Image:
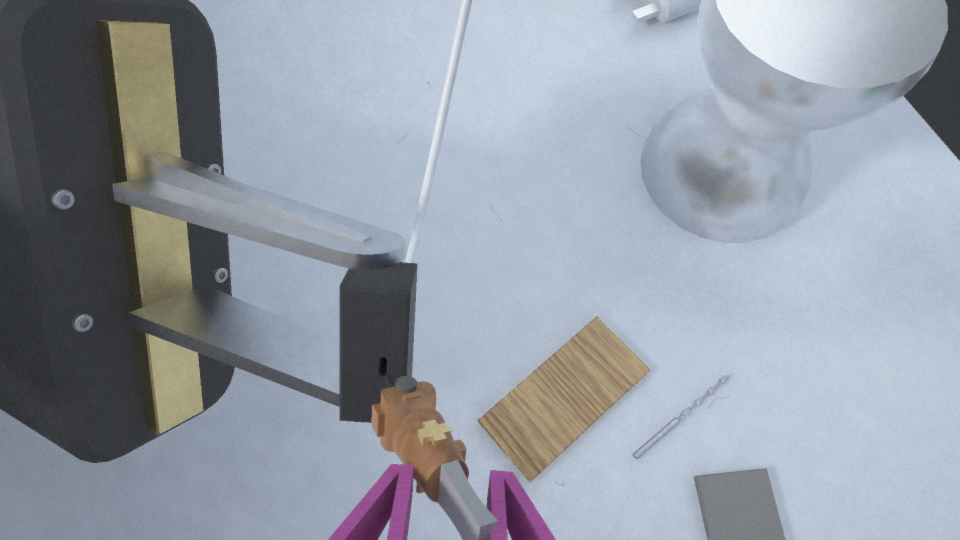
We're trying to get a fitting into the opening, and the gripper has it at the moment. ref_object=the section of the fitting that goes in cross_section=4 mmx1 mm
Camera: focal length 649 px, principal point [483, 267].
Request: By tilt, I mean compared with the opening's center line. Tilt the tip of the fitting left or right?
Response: Right

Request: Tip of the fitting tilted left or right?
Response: Left

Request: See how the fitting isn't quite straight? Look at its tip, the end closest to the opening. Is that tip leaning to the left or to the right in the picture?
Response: Left

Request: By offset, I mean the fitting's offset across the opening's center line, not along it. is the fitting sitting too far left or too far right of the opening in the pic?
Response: too far right

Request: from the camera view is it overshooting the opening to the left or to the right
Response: to the right

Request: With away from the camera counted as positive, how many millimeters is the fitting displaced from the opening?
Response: 1.3 mm

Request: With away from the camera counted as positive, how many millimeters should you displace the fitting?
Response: -1.3 mm

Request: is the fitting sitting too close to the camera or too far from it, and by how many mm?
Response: too far from the camera, 1.3 mm
